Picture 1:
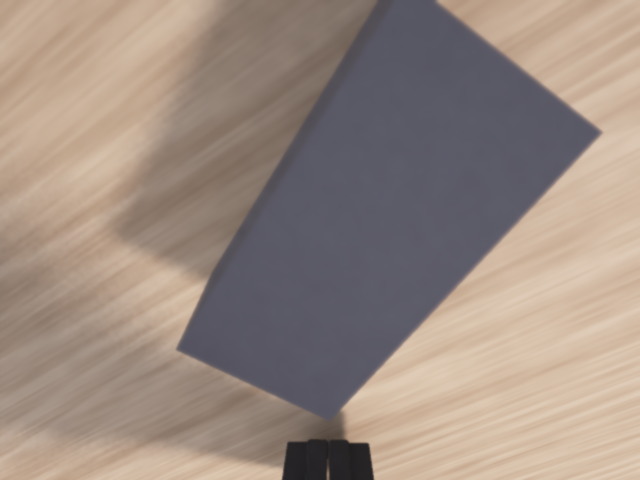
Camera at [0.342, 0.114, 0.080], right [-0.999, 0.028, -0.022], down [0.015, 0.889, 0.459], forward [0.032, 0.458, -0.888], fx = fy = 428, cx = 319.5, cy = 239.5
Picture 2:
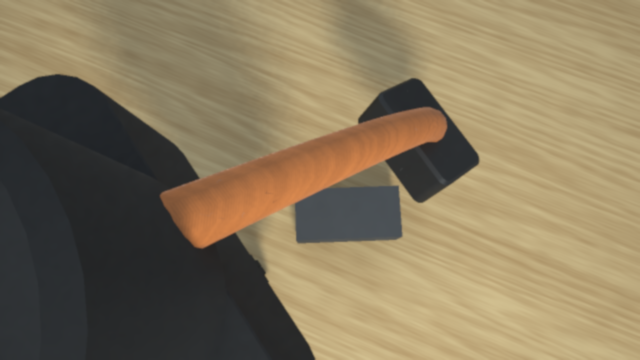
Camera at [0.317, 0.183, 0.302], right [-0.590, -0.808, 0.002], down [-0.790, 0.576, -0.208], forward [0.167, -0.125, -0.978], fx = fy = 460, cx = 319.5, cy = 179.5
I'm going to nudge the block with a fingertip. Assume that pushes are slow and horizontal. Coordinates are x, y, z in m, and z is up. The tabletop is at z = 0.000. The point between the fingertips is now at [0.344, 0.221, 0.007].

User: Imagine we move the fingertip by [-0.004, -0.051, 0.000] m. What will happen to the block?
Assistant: It slides along with almost no turn.
